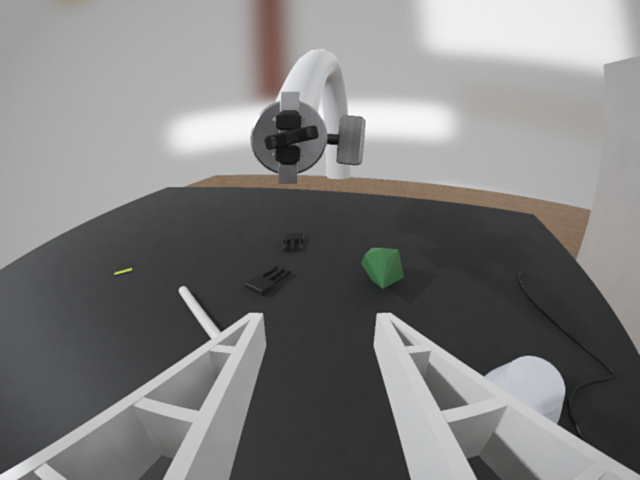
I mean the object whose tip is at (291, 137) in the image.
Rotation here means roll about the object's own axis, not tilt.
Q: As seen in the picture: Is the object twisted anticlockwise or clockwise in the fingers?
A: Anticlockwise
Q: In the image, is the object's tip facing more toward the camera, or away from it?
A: Toward
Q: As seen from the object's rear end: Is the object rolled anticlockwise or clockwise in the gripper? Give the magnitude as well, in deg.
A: Clockwise, 14.3°
